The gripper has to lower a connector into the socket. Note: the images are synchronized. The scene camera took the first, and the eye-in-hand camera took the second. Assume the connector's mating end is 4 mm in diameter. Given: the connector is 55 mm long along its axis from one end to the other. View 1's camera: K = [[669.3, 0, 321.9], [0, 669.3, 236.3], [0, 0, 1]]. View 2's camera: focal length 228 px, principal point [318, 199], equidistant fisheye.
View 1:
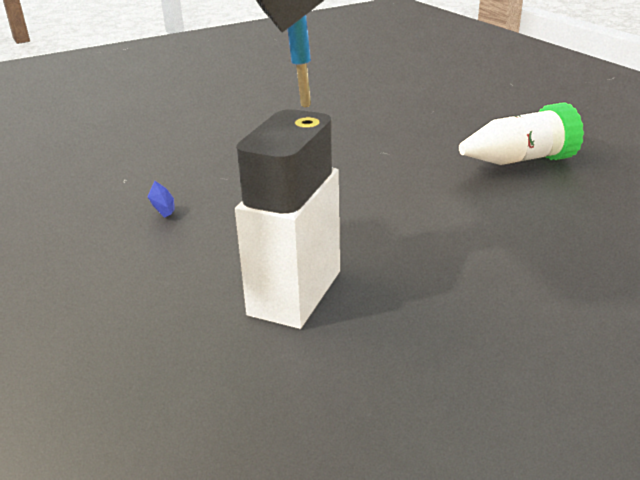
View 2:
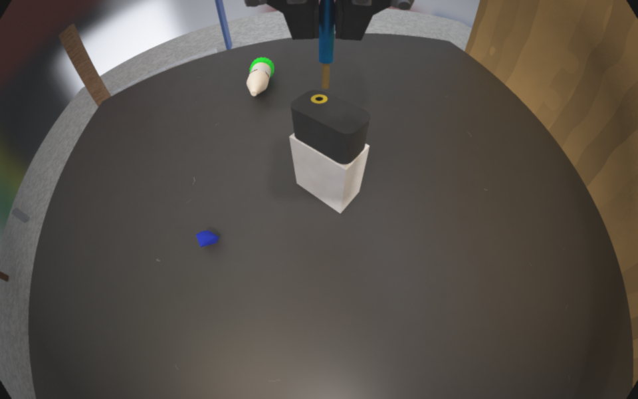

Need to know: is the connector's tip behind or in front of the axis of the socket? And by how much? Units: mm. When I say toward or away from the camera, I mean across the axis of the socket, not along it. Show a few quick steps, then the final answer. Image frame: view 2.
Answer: View 2: tip at [325, 87], socket at [319, 98]
View 1: tip at [306, 105], socket at [307, 122]
Let g be the gap along the axis, d the offset away from view 2's camera, and s the offset to the right in view 2
s ≈ 3.6 mm
In view 2 it looks 6.4 mm out along the axis: 0.83 g + 0.55 d - 0.01 s = 6.4
In view 1 it looks -0.1 mm across the axis (right is positive): 0.97 d + 0.25 s = -0.1
Solving: g = 8.4 mm, d = -1.0 mm
=> in front, 1.0 mm

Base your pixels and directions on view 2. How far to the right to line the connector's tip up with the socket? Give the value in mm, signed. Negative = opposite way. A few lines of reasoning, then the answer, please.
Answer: Tip at [325, 87], socket at [319, 98]
Gap along the axis ≈ 8.4 mm
Pushed straight in, it lands at [325, 99]
Its miss has a component of 6.1 px to the right
Scale that way ≈ 1.71 px/mm
Offset = 6.1 / 1.71 = 3.6 mm
=> -3.6

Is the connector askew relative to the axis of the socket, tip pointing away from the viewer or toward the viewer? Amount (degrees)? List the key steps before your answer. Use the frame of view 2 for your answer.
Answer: If it were straight, the connector would be seen about 59° from end-on
It's seen about 55° from end-on
Its rear end leans 59 - 55 = 4° toward the viewer, so its tip points away from the viewer
=> away, 4°
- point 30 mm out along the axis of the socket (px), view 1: [304, 47]
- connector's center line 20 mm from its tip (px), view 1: [300, 55]
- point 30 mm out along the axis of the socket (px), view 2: [318, 52]
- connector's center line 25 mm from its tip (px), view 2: [326, 48]
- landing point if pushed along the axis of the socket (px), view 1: [307, 125]
